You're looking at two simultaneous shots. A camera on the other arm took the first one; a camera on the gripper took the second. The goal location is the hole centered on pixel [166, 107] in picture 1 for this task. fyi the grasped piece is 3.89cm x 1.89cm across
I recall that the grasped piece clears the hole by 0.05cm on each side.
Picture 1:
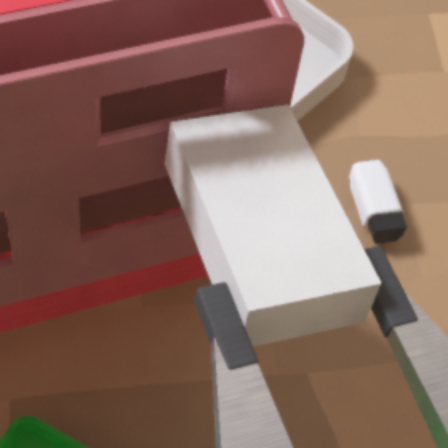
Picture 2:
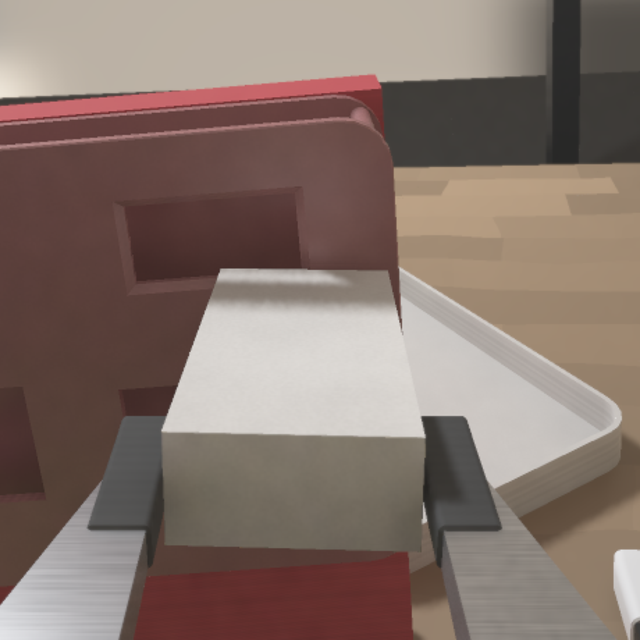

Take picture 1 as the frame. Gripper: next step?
Tilt the grasped piece's rear end 6 deg to the far side, pivoting on its tip. Twist it 5 deg counterclockwise, as seen from its rear end. Shift the grasped piece 13.7 mm left and 22.4 mm to the near side. Then push it straight in.
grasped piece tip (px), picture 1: [226, 134]
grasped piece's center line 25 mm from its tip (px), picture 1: [252, 193]
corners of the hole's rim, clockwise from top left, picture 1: [101, 100], [231, 71], [225, 113], [102, 142]
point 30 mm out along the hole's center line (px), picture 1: [199, 187]
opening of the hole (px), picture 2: [213, 241]
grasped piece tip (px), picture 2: [303, 307]
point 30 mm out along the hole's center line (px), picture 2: [198, 303]
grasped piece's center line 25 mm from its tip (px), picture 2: [301, 355]
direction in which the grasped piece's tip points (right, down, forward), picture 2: [0.04, -0.18, 0.98]
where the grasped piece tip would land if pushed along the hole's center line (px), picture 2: [303, 301]
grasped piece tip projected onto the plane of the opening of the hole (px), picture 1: [223, 127]

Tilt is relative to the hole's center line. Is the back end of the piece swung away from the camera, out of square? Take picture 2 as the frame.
No

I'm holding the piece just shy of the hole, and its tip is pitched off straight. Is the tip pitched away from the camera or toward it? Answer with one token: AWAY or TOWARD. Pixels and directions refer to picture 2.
AWAY

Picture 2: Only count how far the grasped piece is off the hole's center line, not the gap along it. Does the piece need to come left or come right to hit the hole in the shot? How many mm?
Left, 22.6 mm
